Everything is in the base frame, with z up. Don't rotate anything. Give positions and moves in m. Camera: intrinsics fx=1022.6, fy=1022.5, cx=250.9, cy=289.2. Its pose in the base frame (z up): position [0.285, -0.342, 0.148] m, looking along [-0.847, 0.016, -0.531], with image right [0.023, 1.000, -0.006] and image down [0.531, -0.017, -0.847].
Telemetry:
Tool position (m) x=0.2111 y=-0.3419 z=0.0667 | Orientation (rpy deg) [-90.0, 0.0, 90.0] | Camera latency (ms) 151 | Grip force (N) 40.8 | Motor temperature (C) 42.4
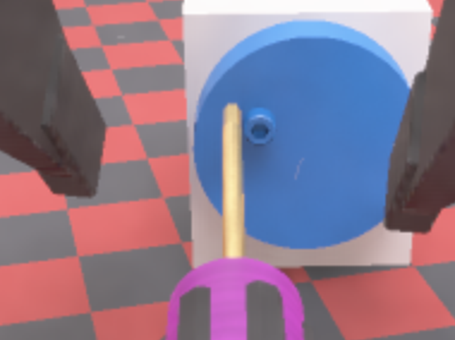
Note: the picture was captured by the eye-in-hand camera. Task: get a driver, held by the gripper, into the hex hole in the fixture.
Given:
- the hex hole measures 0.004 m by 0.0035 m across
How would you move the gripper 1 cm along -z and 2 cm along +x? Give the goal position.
x=0.2311 y=-0.3419 z=0.0567
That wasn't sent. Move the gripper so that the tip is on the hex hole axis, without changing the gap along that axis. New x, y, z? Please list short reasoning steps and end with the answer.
Now at x=0.2111 y=-0.3419 z=0.0667
Move by x=0.0000 y=0.0058 z=-0.0051
x: 0.2111 + 0.0000 = 0.2111
y: -0.3419 + 0.0058 = -0.3361
z: 0.0667 - 0.0051 = 0.0616
Final answer: x=0.2111 y=-0.3361 z=0.0616
